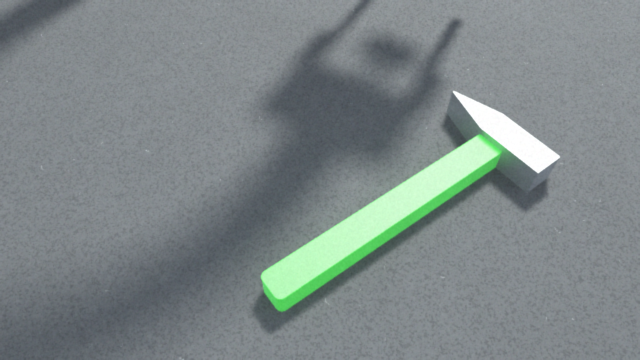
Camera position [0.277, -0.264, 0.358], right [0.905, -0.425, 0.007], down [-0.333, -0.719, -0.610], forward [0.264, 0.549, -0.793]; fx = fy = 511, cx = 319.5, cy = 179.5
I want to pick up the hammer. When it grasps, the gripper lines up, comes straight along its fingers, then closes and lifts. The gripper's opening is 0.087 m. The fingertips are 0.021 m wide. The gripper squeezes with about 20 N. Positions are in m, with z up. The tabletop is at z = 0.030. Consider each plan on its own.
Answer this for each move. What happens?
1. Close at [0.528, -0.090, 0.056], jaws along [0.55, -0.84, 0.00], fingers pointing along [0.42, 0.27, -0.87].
It slips out of the fingers as they lift.
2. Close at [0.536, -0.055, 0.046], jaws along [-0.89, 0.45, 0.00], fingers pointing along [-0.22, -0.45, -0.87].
It's held firmly, and lifts cleanly.
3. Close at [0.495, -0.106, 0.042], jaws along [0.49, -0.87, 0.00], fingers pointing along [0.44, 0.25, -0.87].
A finger hits the hammer on the way in.
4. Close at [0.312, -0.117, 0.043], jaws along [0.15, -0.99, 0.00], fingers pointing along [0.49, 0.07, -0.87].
It swings in the fingers, since they grip too far from its center of mass.
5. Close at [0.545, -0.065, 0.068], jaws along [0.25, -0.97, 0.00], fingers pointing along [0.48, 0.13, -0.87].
The fingers miss it, and close on air.
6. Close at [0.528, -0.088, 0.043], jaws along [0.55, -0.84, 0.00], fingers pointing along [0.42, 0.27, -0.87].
It's held firmly, and lifts cleanly.
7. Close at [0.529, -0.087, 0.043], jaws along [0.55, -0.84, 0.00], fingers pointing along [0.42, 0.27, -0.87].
It's held firmly, and lifts cleanly.
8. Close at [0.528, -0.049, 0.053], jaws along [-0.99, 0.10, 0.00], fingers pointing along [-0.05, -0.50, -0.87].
It swings in the fingers, since they grip too far from its center of mass.
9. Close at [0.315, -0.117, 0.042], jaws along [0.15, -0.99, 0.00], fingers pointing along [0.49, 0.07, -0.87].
It swings in the fingers, since they grip too far from its center of mass.
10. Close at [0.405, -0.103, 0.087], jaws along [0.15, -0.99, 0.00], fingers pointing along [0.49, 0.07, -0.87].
The fingers miss it, and close on air.
